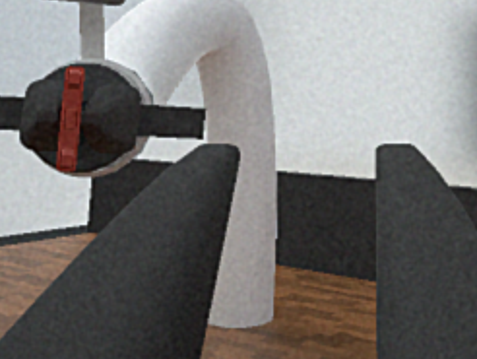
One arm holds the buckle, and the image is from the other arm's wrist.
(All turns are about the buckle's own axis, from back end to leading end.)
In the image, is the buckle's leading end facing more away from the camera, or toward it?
Toward
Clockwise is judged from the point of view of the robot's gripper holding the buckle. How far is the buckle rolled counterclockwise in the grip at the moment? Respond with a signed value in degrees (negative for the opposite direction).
-2
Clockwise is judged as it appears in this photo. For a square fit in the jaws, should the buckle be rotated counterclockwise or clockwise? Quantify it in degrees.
Clockwise, 2 degrees
